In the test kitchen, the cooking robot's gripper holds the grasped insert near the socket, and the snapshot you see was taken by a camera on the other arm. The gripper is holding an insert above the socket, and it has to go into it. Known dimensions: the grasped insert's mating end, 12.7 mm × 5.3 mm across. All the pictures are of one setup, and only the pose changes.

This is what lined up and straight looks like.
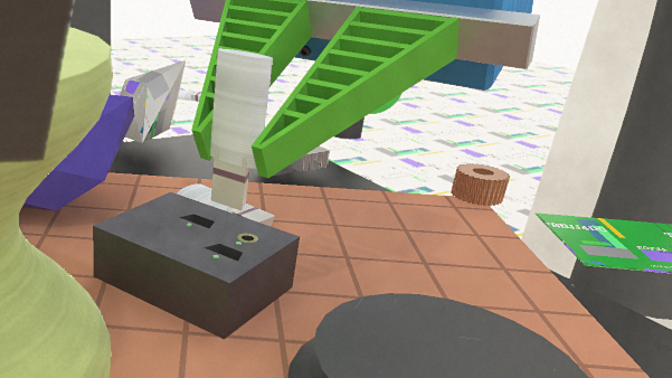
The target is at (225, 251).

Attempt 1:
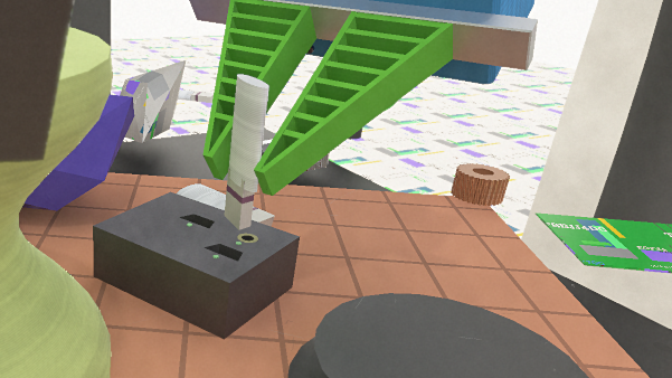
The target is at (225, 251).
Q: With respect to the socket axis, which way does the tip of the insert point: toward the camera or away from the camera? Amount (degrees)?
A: 0°

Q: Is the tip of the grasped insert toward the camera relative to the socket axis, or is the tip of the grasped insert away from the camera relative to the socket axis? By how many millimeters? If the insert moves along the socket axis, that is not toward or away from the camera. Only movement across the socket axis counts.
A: 6 mm away

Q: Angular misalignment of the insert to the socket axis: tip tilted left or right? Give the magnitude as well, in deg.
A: 0°

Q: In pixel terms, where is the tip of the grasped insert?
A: (238, 222)

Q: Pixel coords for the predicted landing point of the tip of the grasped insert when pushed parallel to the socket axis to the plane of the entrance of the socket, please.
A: (235, 244)

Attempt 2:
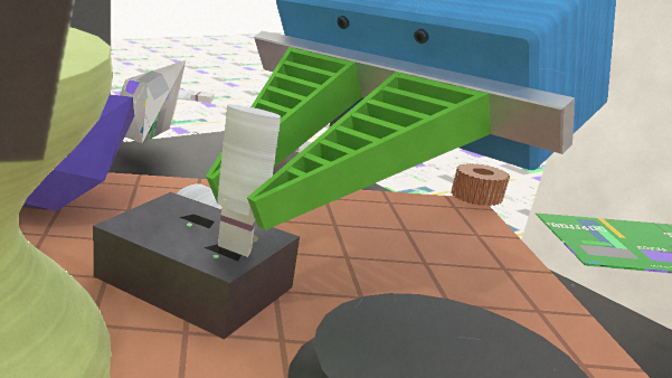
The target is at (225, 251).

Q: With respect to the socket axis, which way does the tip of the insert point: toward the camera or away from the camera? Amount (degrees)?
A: 0°

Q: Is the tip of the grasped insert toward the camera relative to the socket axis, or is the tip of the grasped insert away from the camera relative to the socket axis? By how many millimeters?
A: 1 mm away

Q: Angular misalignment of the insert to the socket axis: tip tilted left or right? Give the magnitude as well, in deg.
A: 1° left

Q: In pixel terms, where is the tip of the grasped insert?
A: (236, 249)

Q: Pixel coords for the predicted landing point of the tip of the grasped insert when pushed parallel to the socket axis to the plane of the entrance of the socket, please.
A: (236, 250)

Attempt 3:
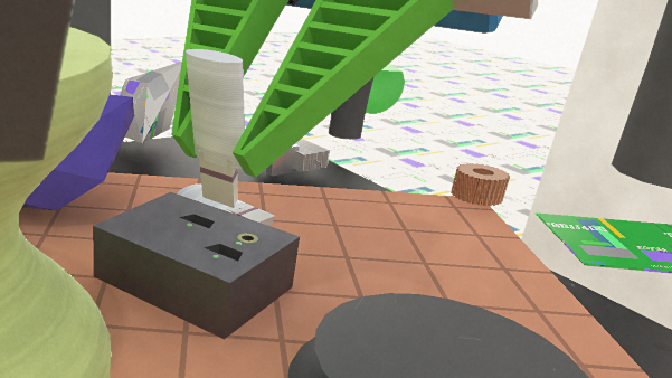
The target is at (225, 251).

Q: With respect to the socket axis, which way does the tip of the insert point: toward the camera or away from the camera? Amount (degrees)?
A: 13° away

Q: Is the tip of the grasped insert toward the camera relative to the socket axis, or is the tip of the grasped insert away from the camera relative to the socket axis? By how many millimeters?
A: 4 mm toward

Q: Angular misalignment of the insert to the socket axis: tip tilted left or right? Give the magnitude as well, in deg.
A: 7° right

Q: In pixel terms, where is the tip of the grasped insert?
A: (222, 198)

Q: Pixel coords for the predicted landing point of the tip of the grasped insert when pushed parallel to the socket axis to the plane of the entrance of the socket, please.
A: (217, 255)

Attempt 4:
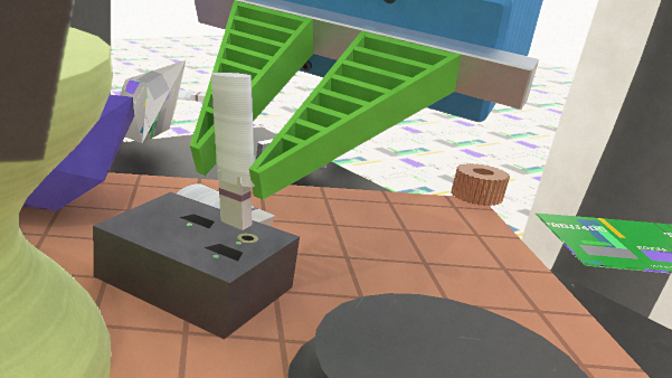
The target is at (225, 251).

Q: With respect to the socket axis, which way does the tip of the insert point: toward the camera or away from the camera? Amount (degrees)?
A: 4° toward

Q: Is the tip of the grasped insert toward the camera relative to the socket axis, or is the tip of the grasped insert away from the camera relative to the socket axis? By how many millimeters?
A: 2 mm toward

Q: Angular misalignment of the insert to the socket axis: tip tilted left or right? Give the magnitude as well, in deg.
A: 8° right

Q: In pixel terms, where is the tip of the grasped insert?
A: (237, 223)

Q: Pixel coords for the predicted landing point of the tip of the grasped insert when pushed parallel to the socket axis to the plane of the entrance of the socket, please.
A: (234, 254)

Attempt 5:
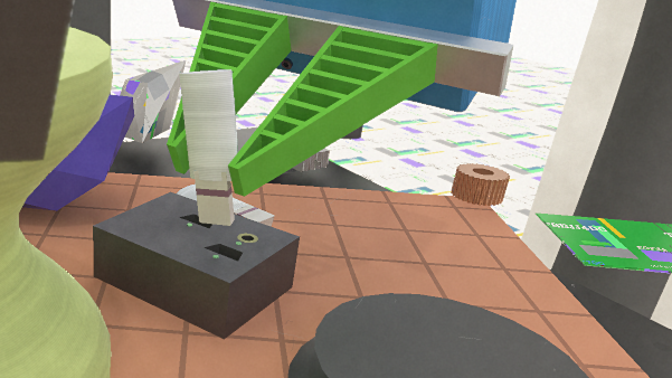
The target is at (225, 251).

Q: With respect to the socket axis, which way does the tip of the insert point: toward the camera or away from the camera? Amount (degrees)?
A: 7° toward

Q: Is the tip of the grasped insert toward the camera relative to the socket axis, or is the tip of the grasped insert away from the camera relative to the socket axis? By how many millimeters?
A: 3 mm toward

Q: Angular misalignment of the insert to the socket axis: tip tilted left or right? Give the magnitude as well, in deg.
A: 10° right

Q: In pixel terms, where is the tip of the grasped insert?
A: (219, 222)

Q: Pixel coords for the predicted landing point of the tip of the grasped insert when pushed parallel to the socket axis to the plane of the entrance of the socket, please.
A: (216, 254)

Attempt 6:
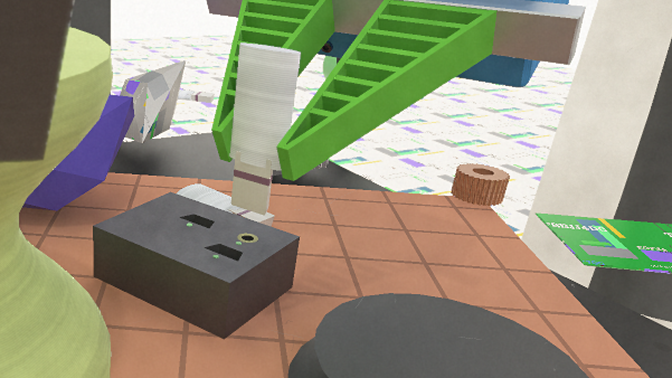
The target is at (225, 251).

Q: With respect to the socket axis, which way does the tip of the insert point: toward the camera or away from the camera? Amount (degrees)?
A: 0°

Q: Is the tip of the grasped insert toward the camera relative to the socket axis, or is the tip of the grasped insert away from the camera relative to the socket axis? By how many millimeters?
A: 11 mm toward

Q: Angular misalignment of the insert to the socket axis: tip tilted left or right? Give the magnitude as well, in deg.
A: 0°

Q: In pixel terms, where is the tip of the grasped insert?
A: (251, 207)

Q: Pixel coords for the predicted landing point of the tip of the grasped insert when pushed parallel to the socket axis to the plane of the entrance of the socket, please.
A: (245, 268)

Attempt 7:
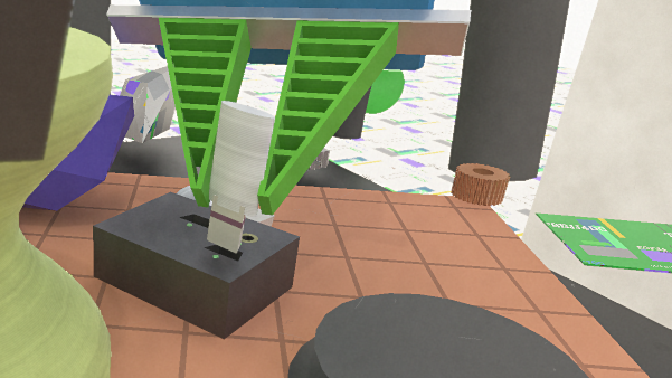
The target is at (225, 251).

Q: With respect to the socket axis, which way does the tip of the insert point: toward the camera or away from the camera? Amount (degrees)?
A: 3° away

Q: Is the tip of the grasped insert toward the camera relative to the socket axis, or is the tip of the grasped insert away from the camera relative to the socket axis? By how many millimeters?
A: 2 mm away

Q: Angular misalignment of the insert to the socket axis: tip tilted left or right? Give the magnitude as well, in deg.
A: 3° left

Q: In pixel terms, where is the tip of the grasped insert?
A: (225, 244)

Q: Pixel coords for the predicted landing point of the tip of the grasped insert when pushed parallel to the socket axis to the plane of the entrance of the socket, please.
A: (225, 248)
